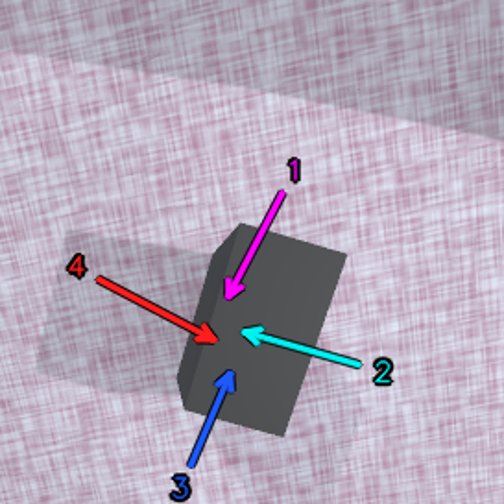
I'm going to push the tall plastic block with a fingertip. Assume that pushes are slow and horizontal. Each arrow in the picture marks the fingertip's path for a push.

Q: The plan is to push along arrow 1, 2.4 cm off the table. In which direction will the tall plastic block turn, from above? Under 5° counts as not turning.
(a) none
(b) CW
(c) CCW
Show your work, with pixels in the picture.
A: The push goes from [282, 193] to [228, 296].
In the picture, it goes mostly down.
The center of mass is at [241, 330]. Projected to the push's height, it's at [237, 329].
The push's line passes left of the center of mass.
Pushing down, left of the center of mass, turns it counterclockwise.
Answer: c
